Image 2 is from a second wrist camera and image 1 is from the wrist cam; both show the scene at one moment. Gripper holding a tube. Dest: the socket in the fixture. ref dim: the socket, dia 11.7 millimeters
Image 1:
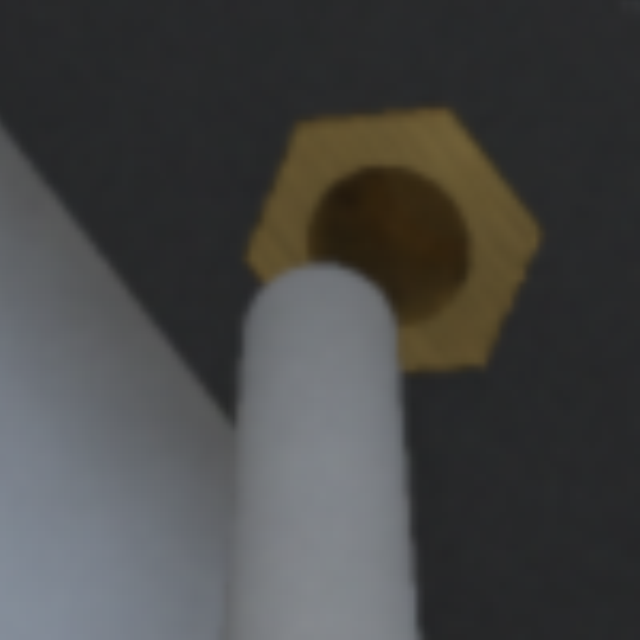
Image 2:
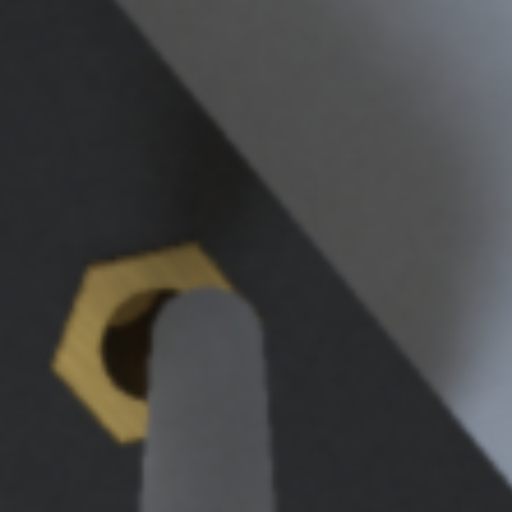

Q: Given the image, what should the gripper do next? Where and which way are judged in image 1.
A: Swing the tube's back end 13.4° to the left, pivoting on its leading end. Shift the tube 2 mm to the right and 4 mm toward the top of the picture. Then guide it straight in.
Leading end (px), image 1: (319, 339)
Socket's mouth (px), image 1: (388, 247)
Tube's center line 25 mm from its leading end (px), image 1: (319, 462)
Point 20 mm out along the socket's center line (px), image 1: (322, 327)
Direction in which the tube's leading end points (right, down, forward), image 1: [0.00, -0.33, 0.95]
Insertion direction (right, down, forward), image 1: [0.23, -0.31, 0.92]
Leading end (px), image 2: (207, 339)
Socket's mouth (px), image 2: (158, 345)
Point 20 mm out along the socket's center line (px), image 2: (206, 413)
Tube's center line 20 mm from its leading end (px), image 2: (207, 411)
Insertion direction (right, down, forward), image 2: [-0.23, -0.32, 0.92]
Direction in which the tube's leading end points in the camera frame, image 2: [0.00, -0.33, 0.95]
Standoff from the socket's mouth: 10 mm
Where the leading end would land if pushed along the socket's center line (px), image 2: (182, 307)
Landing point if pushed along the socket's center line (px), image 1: (354, 296)
